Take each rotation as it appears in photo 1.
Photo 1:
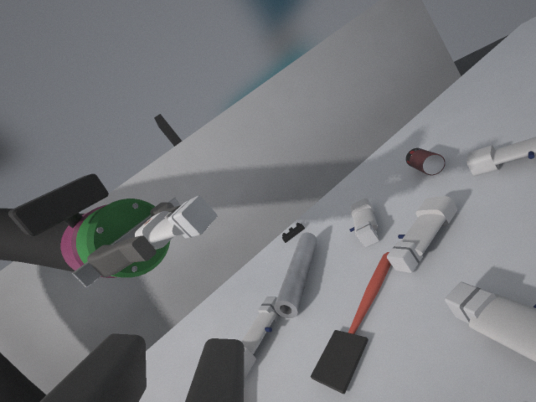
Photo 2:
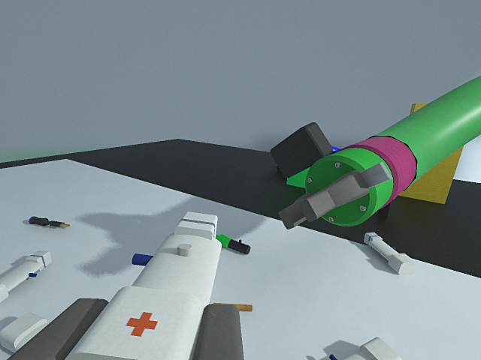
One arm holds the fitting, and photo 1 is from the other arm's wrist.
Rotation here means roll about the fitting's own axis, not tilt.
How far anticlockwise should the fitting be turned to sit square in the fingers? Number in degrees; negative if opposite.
-5
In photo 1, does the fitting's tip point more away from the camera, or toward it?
toward
